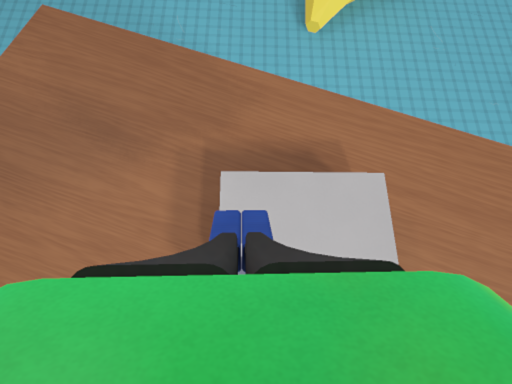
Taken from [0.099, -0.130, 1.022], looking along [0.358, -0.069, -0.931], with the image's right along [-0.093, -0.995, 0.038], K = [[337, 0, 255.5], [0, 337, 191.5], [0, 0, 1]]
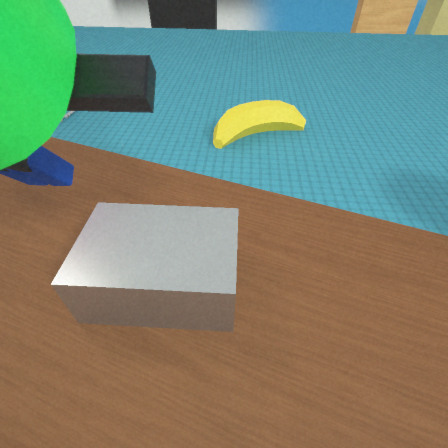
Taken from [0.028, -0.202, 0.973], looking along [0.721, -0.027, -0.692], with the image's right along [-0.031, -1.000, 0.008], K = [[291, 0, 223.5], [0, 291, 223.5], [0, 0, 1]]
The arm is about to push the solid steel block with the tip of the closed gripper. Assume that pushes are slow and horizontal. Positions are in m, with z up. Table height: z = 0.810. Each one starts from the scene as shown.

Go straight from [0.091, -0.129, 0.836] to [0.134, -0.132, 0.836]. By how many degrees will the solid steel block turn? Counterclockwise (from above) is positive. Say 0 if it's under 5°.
-18

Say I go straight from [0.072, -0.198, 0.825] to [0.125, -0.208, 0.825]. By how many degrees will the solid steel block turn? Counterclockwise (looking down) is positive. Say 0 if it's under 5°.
17

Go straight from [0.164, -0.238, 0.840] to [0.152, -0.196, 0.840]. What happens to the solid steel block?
It slides along with almost no turn.

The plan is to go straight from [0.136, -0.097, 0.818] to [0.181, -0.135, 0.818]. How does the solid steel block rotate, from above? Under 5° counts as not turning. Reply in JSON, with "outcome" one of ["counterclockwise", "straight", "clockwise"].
{"outcome": "clockwise"}

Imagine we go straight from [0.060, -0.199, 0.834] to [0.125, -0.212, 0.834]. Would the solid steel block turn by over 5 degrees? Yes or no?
Yes
